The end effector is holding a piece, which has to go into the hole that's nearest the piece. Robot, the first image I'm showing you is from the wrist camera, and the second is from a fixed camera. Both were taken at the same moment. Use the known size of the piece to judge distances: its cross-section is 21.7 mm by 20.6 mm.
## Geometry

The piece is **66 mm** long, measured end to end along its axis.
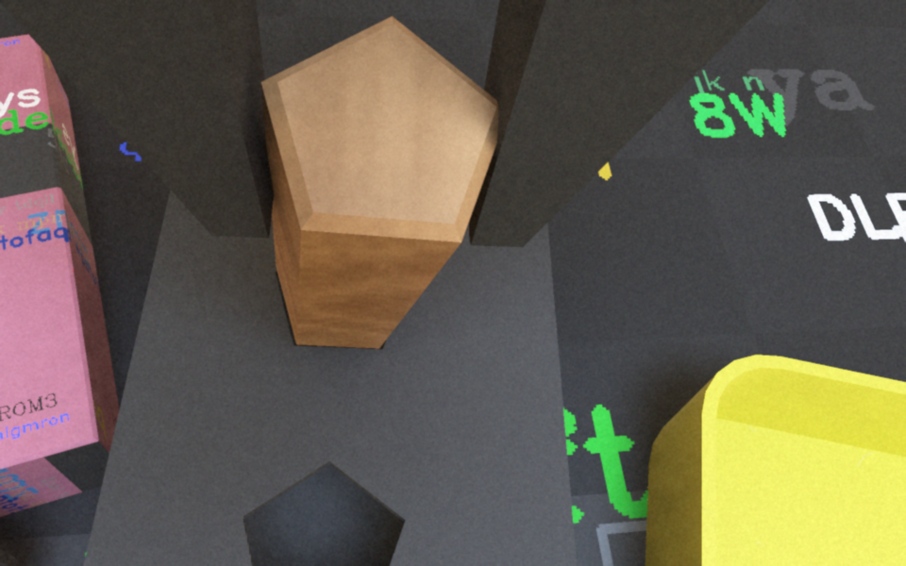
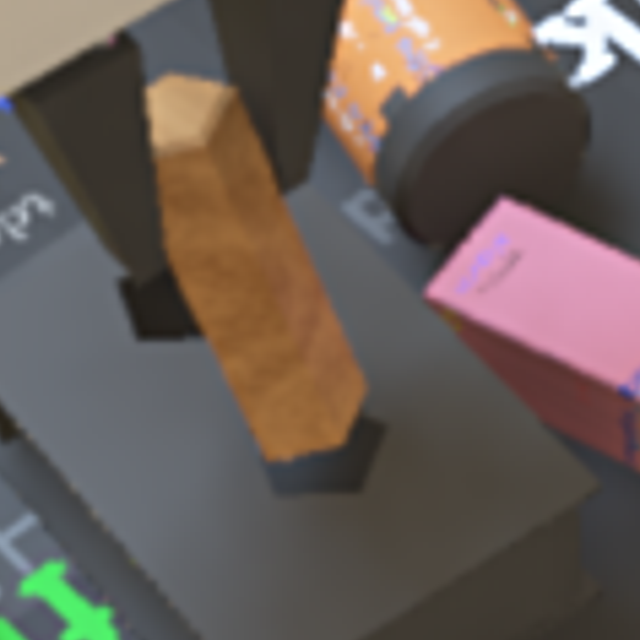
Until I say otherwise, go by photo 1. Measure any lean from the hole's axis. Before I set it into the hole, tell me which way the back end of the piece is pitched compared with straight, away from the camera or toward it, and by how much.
Toward the camera by 17.8°
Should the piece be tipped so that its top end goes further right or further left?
left
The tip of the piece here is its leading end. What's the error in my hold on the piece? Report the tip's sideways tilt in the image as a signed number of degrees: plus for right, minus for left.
-3.9°
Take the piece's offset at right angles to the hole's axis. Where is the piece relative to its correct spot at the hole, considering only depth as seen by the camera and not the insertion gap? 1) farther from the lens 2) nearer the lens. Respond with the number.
2
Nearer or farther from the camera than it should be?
nearer
